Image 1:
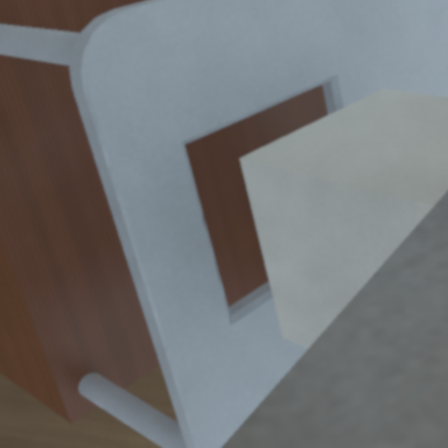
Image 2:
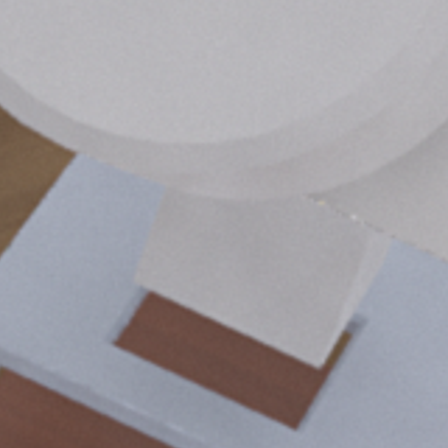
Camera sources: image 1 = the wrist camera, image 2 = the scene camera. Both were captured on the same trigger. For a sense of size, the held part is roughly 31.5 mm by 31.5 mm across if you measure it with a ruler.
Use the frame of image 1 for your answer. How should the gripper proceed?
It's lined up and straight, so guide it straight in.
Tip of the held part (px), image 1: x=335, y=207
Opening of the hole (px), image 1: x=286, y=194
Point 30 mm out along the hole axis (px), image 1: x=416, y=229
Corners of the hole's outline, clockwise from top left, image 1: x=188, y=145, x=334, y=80, x=362, y=231, x=234, y=317
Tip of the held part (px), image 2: x=259, y=271
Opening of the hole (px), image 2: x=237, y=329
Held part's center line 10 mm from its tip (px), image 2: x=277, y=223
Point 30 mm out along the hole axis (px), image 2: x=291, y=185
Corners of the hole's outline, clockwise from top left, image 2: x=181, y=236, x=361, y=319, x=297, y=427, x=110, y=340
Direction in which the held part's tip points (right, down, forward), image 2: [-0.18, 0.77, 0.61]
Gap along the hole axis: 12.2 mm
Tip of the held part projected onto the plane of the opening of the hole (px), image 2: x=237, y=329
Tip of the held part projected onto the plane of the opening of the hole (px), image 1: x=286, y=194
